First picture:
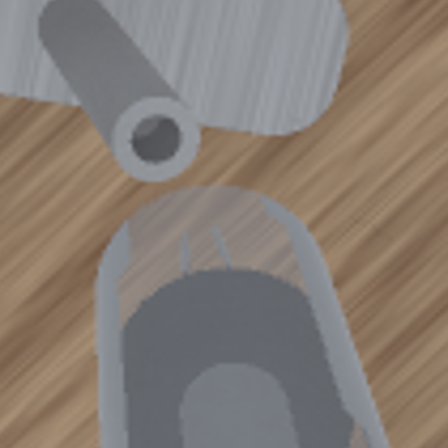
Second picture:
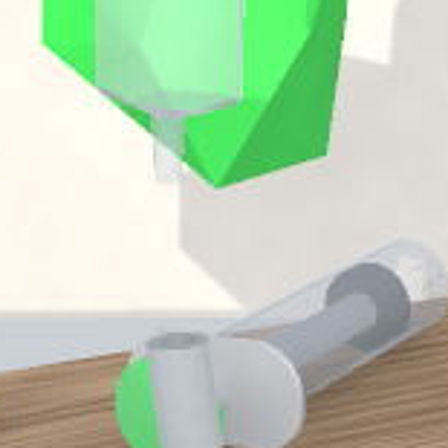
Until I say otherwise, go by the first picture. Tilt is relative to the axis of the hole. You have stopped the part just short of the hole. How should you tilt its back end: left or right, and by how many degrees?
Right, 10°
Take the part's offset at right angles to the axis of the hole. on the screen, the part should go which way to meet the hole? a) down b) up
b
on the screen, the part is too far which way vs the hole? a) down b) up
a
